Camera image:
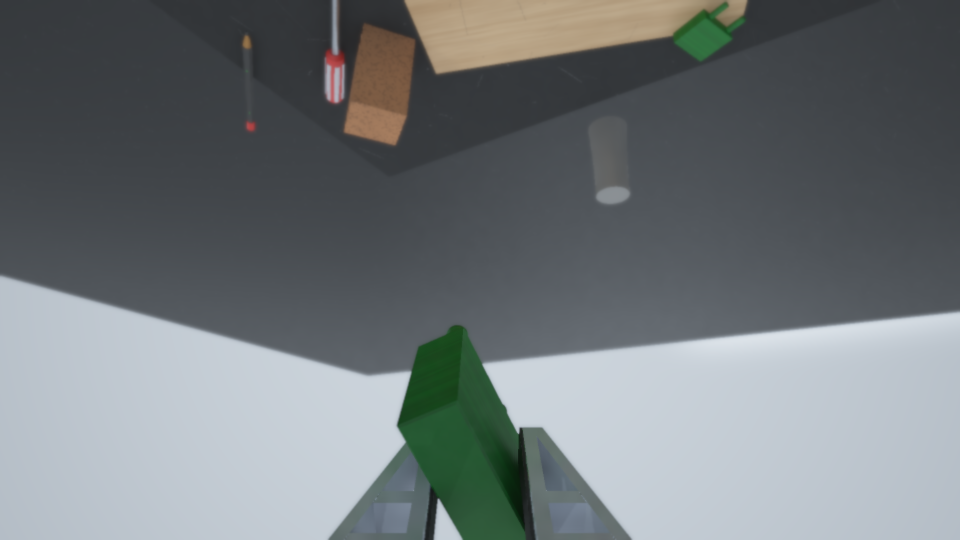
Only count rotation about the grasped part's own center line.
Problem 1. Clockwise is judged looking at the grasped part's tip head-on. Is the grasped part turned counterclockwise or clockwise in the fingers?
Clockwise
